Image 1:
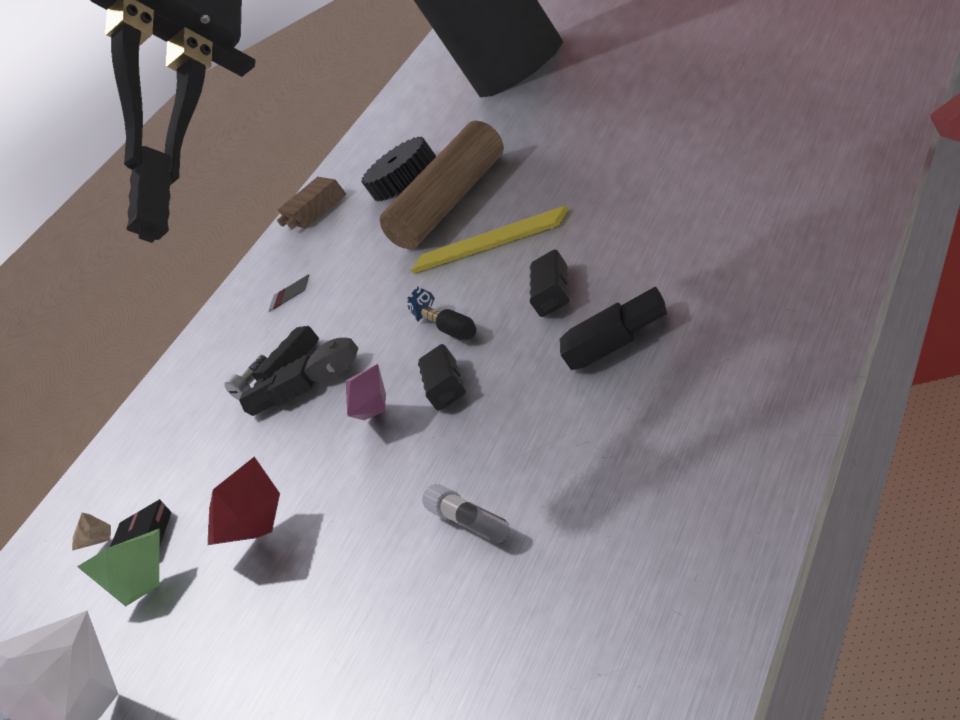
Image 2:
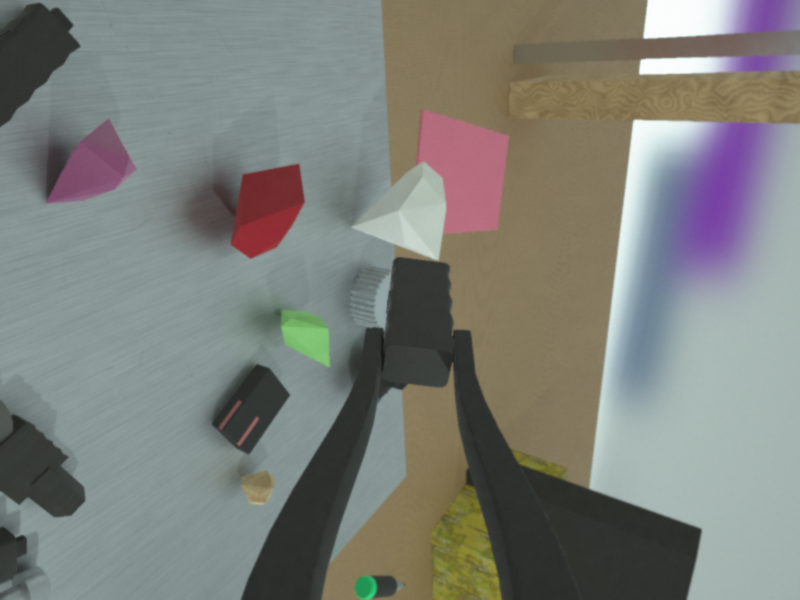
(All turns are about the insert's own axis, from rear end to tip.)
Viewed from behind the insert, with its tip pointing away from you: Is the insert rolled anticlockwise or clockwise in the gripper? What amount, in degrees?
clockwise, 6.7°
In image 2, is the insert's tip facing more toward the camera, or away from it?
away
